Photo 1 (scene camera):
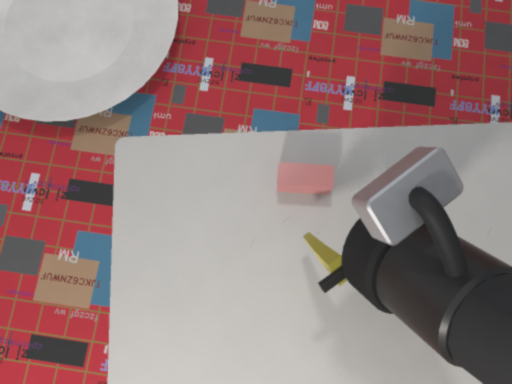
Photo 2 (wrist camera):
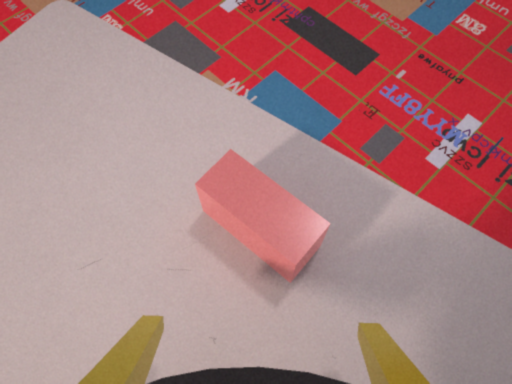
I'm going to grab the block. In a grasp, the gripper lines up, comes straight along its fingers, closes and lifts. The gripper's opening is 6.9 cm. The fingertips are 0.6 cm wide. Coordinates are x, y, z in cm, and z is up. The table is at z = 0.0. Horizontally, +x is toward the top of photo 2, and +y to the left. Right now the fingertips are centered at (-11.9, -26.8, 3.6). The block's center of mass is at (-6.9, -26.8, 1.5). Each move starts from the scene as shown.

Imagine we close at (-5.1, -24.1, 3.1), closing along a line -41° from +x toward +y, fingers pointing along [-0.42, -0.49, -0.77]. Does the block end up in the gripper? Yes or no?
No

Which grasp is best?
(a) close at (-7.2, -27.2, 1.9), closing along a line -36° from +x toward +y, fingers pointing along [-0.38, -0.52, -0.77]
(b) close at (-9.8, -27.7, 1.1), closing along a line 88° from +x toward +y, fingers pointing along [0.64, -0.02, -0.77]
(a)

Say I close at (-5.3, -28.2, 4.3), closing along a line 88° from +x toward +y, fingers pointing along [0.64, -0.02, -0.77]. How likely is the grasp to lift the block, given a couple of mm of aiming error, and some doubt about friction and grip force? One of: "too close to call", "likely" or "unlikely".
unlikely

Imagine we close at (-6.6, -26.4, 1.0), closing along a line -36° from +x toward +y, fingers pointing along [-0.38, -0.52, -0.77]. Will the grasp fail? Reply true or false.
false

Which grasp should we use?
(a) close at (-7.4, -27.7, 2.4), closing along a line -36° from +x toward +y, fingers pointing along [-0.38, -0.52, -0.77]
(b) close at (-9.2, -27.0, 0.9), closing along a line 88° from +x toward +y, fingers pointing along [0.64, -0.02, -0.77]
(a)

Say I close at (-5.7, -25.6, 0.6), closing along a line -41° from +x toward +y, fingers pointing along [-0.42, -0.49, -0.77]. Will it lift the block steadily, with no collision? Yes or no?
Yes

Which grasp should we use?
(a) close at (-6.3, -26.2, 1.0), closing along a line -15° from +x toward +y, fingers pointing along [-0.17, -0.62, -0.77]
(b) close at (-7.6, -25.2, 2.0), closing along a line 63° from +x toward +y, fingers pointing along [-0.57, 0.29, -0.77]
(a)

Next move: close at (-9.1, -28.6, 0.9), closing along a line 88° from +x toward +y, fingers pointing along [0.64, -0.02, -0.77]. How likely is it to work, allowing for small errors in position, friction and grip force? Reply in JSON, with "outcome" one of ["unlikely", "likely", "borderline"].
{"outcome": "unlikely"}

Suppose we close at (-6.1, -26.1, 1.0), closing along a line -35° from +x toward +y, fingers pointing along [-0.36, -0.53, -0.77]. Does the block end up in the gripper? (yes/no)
yes

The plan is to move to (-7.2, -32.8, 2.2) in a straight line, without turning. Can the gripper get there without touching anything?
No
